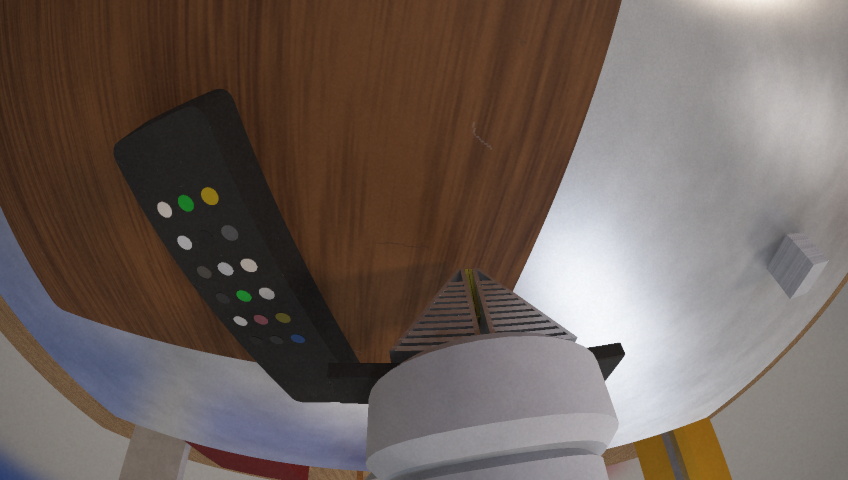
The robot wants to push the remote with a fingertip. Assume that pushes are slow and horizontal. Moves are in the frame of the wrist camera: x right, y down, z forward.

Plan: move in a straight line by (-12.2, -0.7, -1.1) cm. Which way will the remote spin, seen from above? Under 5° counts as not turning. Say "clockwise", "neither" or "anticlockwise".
anticlockwise
